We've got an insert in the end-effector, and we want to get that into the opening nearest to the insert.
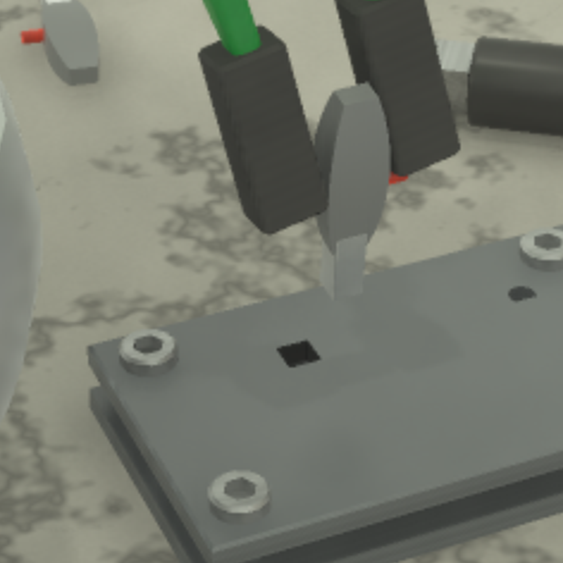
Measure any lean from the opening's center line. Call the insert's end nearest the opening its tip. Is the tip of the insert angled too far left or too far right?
Too far left
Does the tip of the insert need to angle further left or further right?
Further right
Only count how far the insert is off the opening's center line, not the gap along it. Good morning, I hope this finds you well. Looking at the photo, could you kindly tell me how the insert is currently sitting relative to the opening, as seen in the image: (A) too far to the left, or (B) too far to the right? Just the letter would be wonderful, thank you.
B
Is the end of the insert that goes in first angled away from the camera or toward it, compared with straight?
away
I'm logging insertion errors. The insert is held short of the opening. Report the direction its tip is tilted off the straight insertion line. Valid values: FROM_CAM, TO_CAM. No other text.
FROM_CAM
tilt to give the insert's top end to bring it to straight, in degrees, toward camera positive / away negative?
-7°
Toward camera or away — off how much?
3 mm toward the camera.
